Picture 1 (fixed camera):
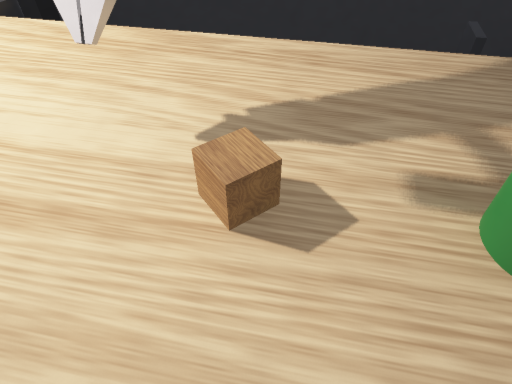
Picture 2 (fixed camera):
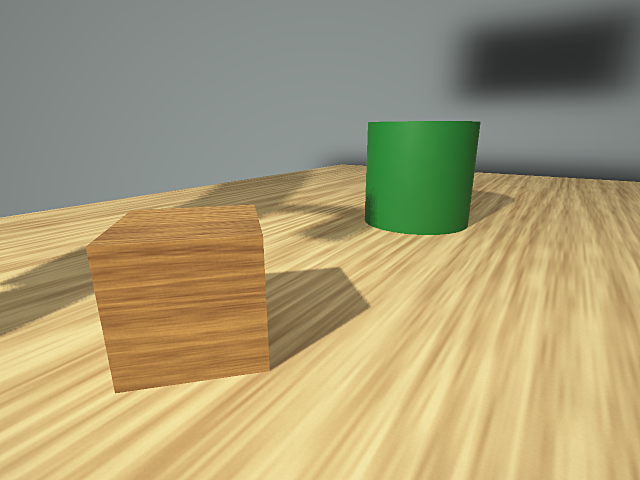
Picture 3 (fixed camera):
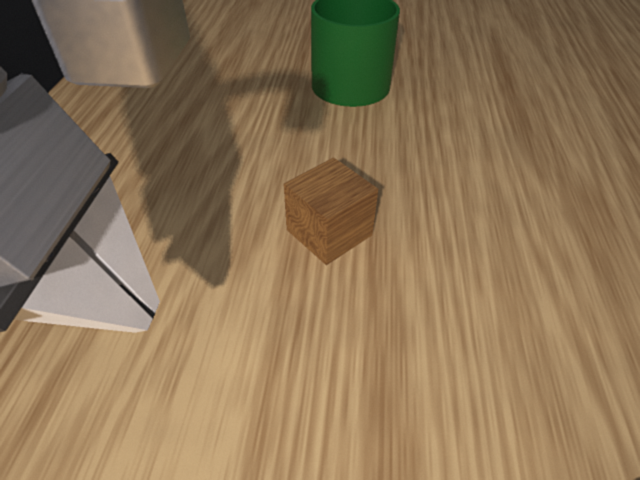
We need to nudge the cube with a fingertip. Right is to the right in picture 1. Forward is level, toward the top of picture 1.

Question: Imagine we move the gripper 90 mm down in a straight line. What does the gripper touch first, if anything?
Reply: The table
